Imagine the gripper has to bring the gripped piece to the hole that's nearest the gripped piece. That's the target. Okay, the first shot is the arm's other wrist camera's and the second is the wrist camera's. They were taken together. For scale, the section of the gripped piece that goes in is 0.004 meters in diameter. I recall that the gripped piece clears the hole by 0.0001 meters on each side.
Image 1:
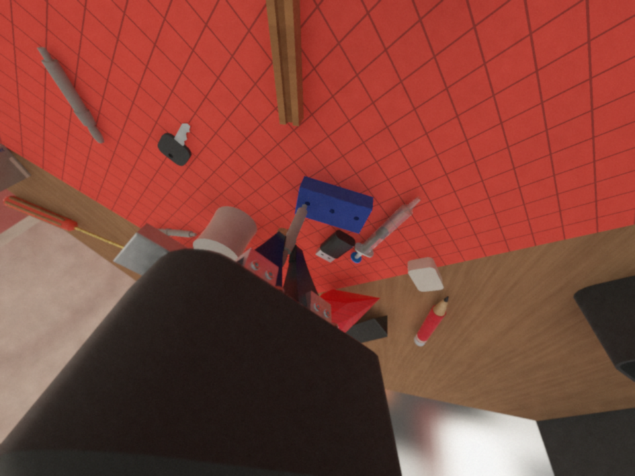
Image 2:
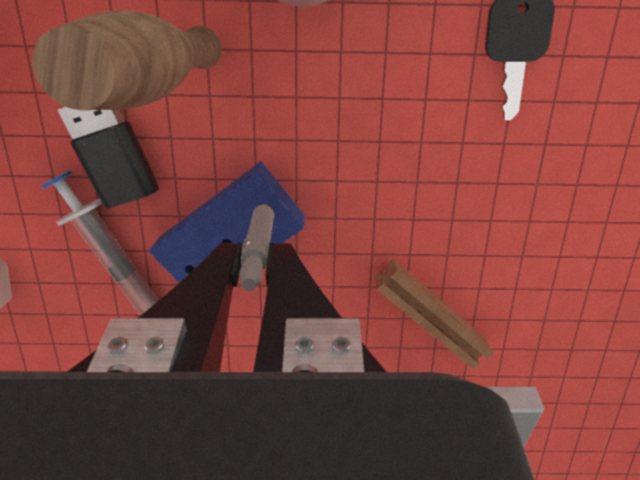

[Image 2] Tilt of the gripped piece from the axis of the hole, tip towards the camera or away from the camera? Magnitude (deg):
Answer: Away, 1.4 degrees
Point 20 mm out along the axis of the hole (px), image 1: (301, 221)
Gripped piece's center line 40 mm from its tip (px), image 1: (288, 244)
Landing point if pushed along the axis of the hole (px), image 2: (264, 208)
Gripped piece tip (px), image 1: (304, 206)
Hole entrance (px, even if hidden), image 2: (265, 215)
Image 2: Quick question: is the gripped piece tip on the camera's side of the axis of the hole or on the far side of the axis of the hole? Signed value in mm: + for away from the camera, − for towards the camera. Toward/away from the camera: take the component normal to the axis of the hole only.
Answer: -3
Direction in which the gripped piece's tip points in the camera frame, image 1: [0.24, -0.72, 0.66]
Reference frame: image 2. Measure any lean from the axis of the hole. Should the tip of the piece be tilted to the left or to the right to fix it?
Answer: The tip should be tilted to the right.
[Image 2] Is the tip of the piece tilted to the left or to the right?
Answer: The tip is tilted to the left.
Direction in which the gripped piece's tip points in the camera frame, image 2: [-0.04, -0.38, 0.92]
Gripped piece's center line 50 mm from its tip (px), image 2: (252, 267)
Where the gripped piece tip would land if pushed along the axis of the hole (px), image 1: (305, 205)
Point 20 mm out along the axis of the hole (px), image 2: (259, 236)
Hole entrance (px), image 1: (307, 203)
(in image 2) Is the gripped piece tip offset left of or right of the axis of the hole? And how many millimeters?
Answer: Left, 1 mm
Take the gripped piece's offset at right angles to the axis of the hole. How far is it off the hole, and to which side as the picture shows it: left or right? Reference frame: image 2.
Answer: 1 mm to the left
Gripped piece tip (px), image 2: (264, 209)
